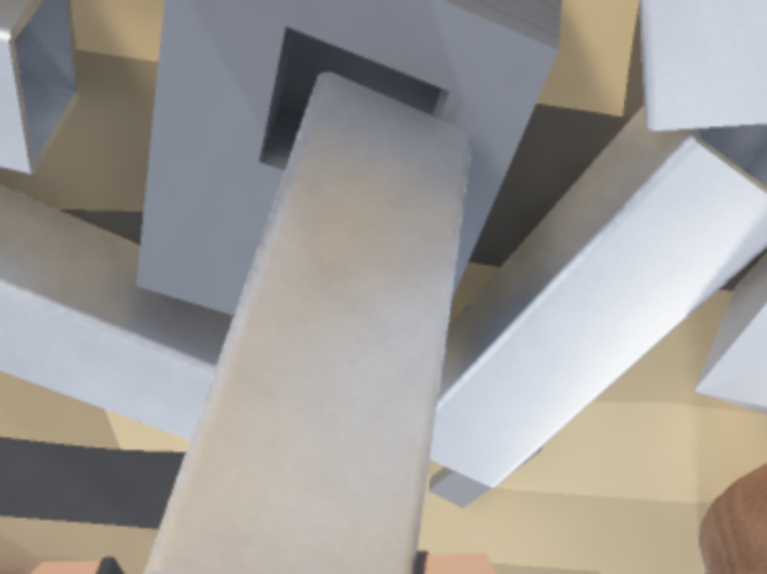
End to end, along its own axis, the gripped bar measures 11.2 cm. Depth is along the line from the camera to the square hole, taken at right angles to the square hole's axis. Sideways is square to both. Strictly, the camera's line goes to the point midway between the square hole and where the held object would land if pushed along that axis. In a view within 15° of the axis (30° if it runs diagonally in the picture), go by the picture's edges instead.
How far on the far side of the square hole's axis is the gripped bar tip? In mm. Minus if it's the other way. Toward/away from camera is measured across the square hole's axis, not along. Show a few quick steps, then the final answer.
Leading end at (376, 167), square hole at (351, 127)
Gap along the axis ≈ 4.3 mm
Pushed straight in, it lands at (380, 154)
Its miss has a component of 15.7 px to the far side
Scale that way ≈ 4.32 px/mm
Offset = 15.7 / 4.32 = 3.6 mm
So: +3.6
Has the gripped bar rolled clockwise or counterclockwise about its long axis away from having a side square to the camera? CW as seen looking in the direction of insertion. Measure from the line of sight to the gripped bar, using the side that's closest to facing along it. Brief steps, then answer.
Across its leading end, its midline runs from (300, 136) to (449, 196)
Square to the camera, that would run from (299, 142) to (451, 191)
So it's rolled about 5° clockwise
So: Clockwise
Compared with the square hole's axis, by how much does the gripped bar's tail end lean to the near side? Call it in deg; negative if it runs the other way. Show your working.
Leading end at (376, 167)
50 mm back along its center line: (336, 334)
If it were straight, that would be at (333, 345)
The difference has a component of 10.5 px to the near side
At about 4.26 px/mm, that's 10.5 / 4.26 = 2.5 mm
Its tail end leans asin(2.5 / 50) = 3° that way, so its leading end points to the far side
So: +3
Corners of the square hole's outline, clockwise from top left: (285, 25), (449, 91), (406, 214), (258, 162)
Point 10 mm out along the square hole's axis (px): (342, 157)
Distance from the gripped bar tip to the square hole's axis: 7.5 mm
